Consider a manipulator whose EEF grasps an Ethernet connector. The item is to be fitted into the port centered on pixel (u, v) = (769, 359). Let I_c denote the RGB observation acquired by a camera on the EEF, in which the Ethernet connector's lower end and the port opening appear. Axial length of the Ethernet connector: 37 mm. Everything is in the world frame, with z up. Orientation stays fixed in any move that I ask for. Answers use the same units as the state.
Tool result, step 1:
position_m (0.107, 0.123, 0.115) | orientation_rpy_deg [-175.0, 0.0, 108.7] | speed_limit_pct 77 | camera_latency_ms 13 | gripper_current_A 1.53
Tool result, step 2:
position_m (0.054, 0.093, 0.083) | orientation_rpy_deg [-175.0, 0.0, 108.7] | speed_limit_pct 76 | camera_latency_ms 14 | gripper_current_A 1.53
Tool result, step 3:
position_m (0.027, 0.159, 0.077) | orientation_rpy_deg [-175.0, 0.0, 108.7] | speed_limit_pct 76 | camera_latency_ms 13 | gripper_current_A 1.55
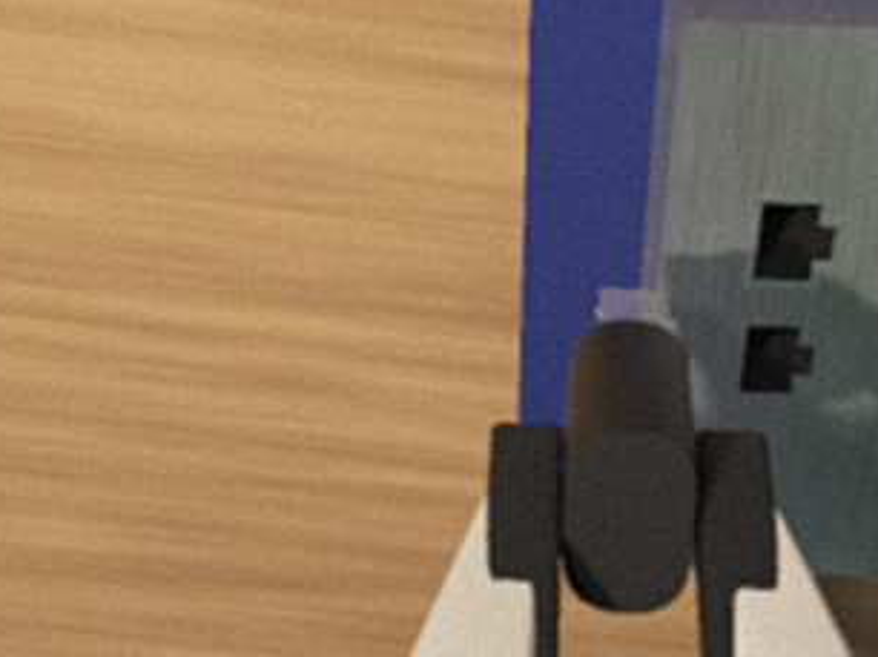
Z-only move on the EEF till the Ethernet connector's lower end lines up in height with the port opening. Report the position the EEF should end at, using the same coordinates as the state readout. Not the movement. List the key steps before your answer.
Now at (0.027, 0.159, 0.077)
Move by (0.000, 0.000, -0.018)
x: 0.027 + 0.000 = 0.027
y: 0.159 + 0.000 = 0.159
z: 0.077 - 0.018 = 0.059
Answer: (0.027, 0.159, 0.059)

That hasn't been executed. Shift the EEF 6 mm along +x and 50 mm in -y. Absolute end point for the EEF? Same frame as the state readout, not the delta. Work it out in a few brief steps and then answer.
Now at (0.027, 0.159, 0.077)
Move by (0.006, -0.050, 0.000)
x: 0.027 + 0.006 = 0.033
y: 0.159 - 0.050 = 0.109
z: 0.077 + 0.000 = 0.077
Answer: (0.033, 0.109, 0.077)

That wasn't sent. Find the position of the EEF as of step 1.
(0.107, 0.123, 0.115)

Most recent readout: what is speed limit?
76%
